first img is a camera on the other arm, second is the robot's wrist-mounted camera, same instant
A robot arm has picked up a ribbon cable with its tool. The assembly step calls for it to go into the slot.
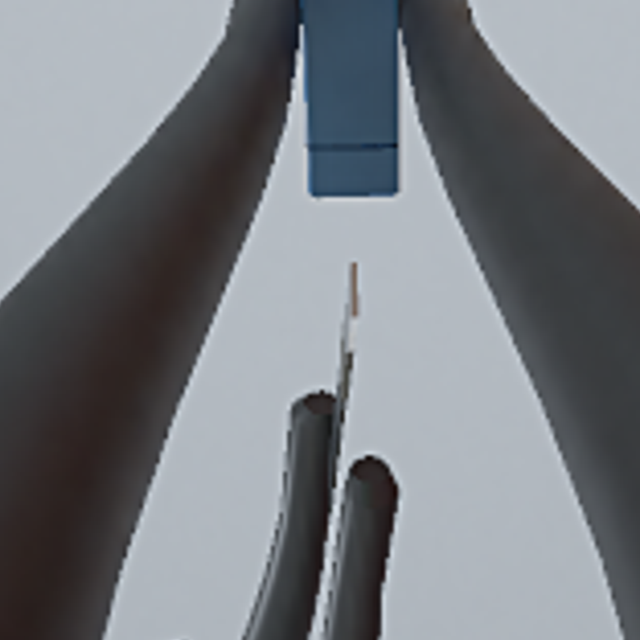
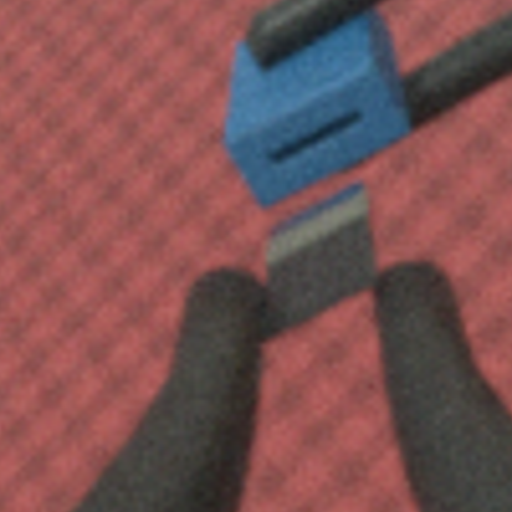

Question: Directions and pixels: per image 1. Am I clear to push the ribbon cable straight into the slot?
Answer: Not yet. Tilt the ribbon cable's tail end 6° to the right and 3° further from the camera, pivoting on its leading end. Then push it straight in.
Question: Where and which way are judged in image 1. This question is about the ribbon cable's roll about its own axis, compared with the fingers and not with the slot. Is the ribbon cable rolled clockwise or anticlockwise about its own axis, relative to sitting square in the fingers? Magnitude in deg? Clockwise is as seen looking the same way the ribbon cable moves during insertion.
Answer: Anticlockwise, 27°
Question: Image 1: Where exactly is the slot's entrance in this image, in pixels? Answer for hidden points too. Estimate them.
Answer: (353, 146)
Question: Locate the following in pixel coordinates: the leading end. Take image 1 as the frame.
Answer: (354, 289)
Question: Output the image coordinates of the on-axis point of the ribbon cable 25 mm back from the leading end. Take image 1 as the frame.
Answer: (331, 479)
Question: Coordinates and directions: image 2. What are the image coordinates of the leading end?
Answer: (317, 207)
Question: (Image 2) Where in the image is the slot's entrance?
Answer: (317, 139)
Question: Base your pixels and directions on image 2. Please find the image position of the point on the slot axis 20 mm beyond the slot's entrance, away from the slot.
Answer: (319, 227)
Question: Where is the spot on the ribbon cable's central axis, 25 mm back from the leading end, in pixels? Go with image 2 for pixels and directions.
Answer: (320, 305)
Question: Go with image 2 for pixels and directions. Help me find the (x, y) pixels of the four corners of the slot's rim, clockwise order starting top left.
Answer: (270, 156), (358, 110), (364, 121), (276, 167)
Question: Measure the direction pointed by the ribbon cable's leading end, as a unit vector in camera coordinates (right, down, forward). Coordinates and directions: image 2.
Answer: [0.01, -0.12, 0.99]
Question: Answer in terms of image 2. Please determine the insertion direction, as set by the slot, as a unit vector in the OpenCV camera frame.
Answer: [0.01, -0.24, 0.97]
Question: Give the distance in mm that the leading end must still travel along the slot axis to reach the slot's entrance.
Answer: 16.1 mm
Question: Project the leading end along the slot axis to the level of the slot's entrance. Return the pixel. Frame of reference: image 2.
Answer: (315, 138)
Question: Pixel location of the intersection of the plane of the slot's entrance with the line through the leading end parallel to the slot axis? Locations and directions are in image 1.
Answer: (351, 146)
